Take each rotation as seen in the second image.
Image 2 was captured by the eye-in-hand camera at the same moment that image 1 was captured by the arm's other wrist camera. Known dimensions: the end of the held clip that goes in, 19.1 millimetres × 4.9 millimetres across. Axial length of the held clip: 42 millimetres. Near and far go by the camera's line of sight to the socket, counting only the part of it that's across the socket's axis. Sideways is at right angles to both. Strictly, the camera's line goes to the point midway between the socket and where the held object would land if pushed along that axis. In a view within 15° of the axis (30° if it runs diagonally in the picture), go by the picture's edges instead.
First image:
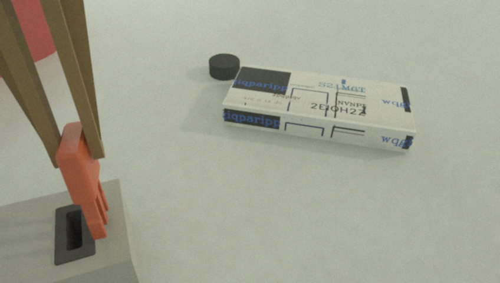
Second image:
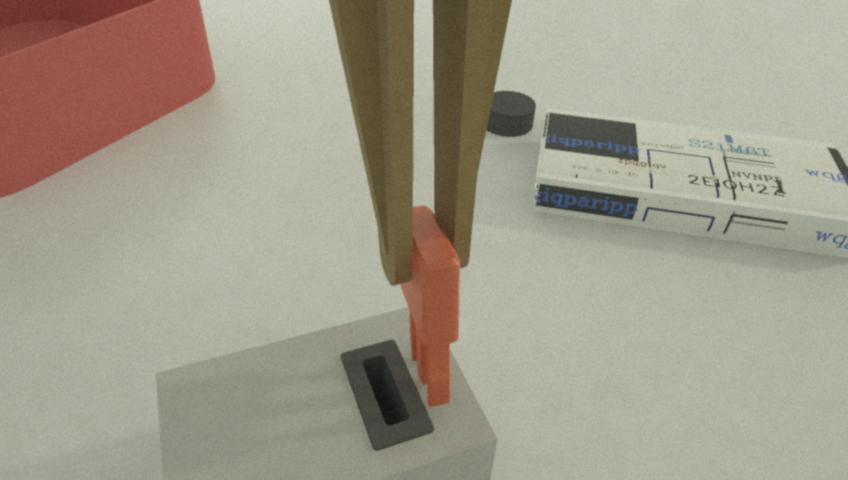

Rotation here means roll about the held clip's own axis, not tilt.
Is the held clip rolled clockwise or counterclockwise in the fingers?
clockwise
